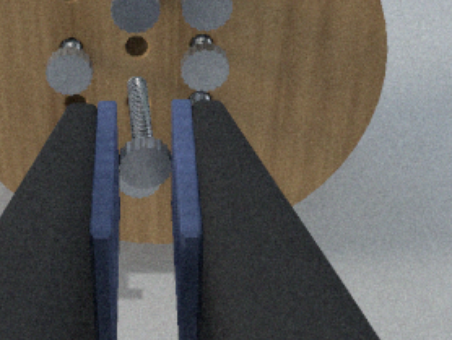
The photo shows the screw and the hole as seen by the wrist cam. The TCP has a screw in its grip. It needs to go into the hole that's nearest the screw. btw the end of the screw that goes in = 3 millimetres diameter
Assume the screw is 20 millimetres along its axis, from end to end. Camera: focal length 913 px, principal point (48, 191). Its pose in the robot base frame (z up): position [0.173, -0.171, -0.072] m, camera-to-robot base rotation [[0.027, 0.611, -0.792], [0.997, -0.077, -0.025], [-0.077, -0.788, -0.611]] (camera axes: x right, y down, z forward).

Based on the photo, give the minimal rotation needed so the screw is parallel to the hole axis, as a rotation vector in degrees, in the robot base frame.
[0, -2, -3]
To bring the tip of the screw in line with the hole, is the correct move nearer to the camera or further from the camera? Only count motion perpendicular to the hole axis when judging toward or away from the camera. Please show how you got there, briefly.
Leading end at (136, 83), hole at (136, 47)
Gap along the axis ≈ 9.4 mm
Pushed straight in, it lands at (136, 52)
Its miss has a component of 5.1 px further from the camera
Scale that way ≈ 5.61 px/mm
Offset = 5.1 / 5.61 = 0.9 mm
Answer: Nearer
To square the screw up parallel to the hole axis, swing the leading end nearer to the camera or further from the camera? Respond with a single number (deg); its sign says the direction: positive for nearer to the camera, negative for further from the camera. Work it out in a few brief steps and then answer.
If it were straight, the screw would be seen about 31° from end-on
It's seen about 33° from end-on
Its tail end leans 33 - 31 = 2° further from the camera, so its leading end points nearer to the camera
Answer: -2
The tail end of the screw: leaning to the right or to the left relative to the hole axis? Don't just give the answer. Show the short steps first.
Leading end at (136, 83)
20 mm back along its center line: (145, 166)
If it were straight, that would be at (137, 162)
The difference has a component of 8.0 px to the right
At about 7.58 px/mm, that's 8.0 / 7.58 = 1.1 mm
Its tail end leans asin(1.1 / 20) = 3° that way, so its leading end points to the left
Answer: Right
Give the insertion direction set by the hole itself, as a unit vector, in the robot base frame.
[-0.99, 0.10, 0.00]
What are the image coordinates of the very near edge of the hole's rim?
(136, 37)
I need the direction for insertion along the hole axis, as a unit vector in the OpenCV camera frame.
[0.07, -0.62, 0.78]
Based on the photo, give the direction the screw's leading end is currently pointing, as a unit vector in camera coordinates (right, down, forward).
[0.02, -0.64, 0.77]
